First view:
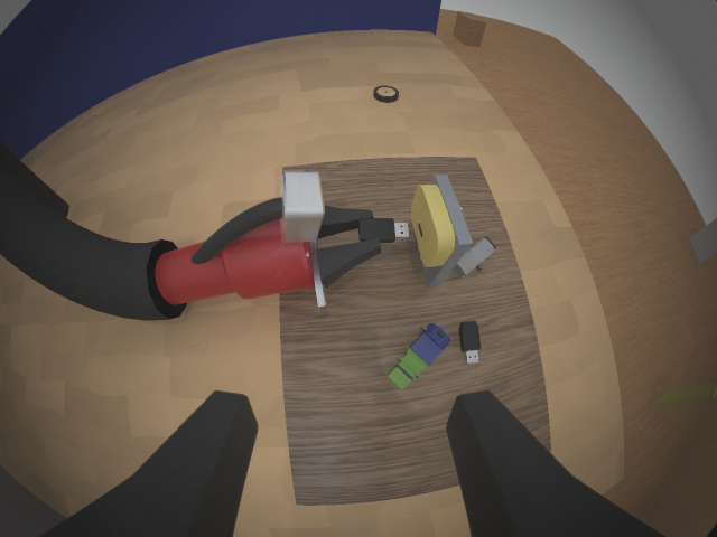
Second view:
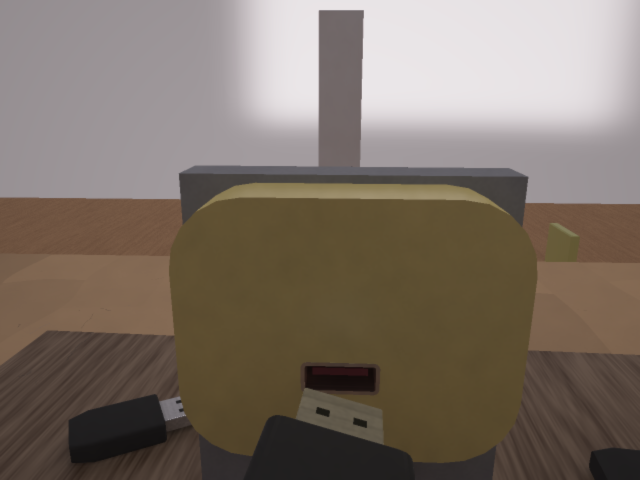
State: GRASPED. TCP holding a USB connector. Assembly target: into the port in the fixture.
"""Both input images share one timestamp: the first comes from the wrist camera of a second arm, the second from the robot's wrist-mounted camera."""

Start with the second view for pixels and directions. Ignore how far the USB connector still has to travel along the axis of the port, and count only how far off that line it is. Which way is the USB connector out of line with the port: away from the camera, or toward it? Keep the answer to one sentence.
It is out of line toward the camera.
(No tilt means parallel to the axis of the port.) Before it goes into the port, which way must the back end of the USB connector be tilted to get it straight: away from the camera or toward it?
The back end must be tilted 6.7° away from the camera.
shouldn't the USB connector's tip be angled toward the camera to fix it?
yes
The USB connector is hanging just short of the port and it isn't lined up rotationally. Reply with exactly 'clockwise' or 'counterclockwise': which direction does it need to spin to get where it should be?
counterclockwise
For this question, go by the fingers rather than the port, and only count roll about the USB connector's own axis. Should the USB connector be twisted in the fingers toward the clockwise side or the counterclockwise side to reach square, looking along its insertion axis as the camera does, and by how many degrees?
the counterclockwise side, 14.3 degrees
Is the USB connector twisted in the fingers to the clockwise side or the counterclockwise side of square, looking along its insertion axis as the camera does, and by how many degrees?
the clockwise side, 14.3 degrees
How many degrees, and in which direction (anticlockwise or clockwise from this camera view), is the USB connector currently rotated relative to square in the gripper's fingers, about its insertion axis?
14.3°, clockwise
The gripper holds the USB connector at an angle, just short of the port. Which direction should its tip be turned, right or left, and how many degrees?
Left, 3.2 degrees
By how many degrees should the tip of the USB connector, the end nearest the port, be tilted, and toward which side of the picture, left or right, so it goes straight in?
3.2° to the left
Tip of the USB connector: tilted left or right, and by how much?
Right by 3.2°
